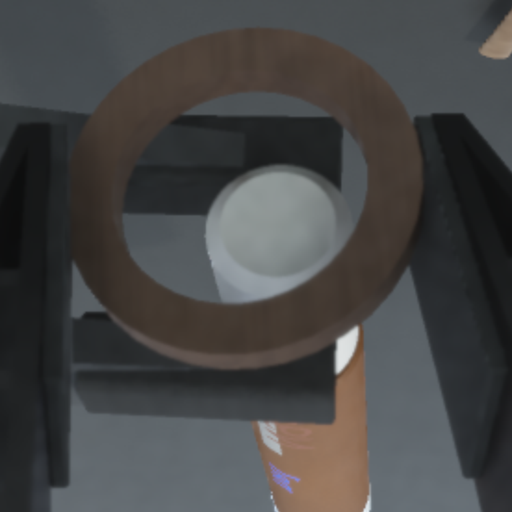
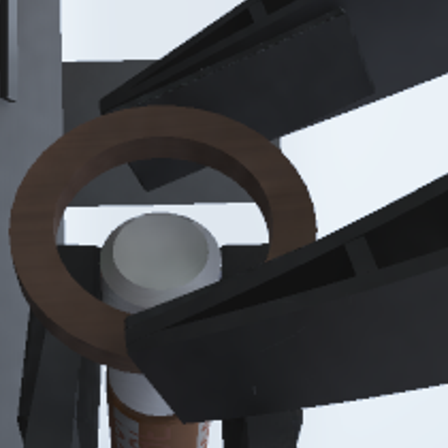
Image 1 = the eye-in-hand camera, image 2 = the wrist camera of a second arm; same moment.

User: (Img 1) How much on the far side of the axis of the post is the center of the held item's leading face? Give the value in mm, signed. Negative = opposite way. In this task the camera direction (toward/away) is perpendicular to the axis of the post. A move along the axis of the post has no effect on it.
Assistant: 0
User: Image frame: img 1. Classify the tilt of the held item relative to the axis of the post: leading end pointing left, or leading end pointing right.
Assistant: Right
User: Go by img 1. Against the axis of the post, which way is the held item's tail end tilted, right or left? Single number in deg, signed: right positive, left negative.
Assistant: -5
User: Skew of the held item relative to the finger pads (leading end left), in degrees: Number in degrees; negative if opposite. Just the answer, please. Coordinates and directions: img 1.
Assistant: -14
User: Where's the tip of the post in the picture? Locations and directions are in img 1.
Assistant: [277, 223]
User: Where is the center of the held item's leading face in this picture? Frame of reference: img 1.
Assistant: [244, 201]
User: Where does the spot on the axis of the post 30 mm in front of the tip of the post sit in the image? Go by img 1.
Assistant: [257, 99]
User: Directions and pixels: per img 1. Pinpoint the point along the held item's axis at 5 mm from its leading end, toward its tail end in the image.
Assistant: [236, 182]
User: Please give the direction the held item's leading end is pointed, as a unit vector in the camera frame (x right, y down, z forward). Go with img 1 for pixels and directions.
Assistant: [0.26, 0.42, 0.87]
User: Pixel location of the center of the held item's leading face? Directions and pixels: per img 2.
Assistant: [162, 241]
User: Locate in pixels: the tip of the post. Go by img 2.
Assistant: [160, 250]
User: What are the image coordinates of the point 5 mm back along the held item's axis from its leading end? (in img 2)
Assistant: [163, 221]
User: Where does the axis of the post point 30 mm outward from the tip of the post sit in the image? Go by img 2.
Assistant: [161, 103]
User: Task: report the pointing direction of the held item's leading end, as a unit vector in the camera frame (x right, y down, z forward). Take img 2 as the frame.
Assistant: [0.01, 0.73, 0.68]
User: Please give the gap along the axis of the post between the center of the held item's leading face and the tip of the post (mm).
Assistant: 7 mm
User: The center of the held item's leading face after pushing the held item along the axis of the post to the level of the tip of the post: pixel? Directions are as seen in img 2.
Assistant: [162, 269]
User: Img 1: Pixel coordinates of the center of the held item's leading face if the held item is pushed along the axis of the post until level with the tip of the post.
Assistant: [249, 225]
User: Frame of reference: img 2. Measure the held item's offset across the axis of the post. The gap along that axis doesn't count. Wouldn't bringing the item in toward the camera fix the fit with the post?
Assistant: No
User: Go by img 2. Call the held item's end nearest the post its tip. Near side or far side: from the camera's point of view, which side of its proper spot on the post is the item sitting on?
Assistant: Near side
